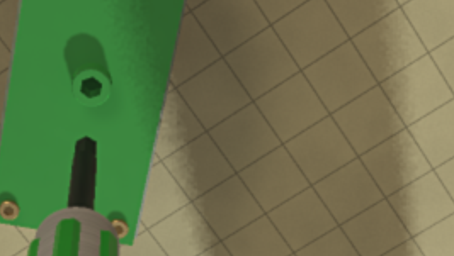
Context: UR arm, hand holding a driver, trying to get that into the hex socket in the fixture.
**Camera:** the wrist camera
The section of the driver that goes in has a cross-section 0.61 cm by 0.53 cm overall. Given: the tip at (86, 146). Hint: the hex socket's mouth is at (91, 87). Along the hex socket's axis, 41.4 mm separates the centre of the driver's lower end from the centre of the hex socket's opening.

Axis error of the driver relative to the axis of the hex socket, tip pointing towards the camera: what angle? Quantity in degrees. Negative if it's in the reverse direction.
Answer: 1
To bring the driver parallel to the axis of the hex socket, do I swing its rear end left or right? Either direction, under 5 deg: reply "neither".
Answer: neither
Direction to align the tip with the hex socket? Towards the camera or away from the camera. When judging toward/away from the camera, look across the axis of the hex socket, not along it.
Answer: Towards
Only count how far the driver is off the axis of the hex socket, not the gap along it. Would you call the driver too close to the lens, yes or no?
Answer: No
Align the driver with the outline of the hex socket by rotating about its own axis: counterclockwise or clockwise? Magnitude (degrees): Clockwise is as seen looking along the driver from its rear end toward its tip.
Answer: Clockwise, 11 deg
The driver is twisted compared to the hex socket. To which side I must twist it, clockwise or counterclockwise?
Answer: Clockwise
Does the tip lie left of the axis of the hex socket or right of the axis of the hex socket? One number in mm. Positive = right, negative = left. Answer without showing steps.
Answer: 0.9
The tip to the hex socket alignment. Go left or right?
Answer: Left
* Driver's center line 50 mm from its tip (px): (77, 236)
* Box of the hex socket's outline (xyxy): [80, 77, 102, 98]
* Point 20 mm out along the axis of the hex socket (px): (87, 110)
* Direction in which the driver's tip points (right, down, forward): [-0.01, -0.43, 0.90]
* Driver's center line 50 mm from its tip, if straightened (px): (74, 230)
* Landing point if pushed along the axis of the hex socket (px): (93, 95)
